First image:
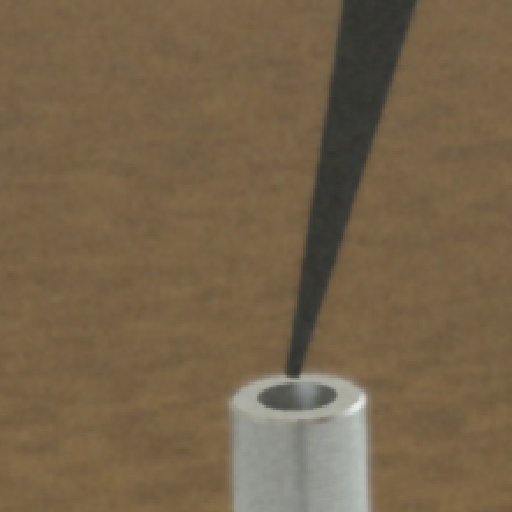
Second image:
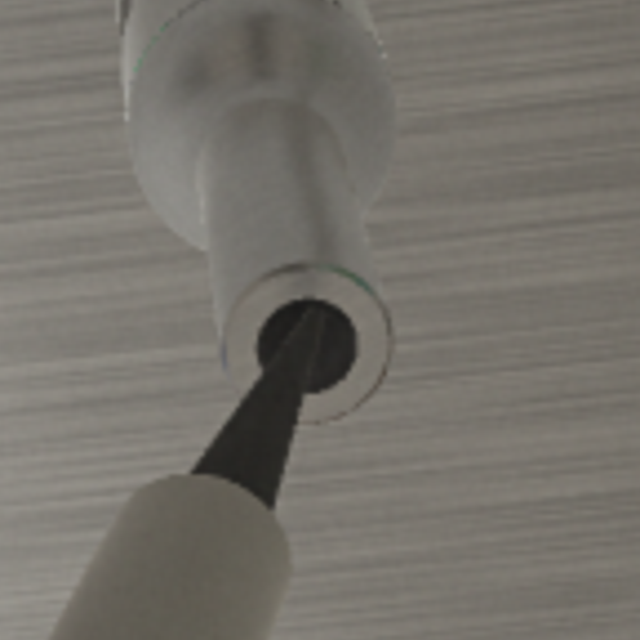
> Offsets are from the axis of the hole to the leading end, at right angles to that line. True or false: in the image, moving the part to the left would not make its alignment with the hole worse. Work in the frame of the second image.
True
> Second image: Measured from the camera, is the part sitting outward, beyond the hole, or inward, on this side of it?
Inward
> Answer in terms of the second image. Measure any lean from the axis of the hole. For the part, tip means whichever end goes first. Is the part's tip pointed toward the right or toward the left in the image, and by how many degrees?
Toward the right, 14°
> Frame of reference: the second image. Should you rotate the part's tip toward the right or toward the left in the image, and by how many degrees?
Toward the left, 14°
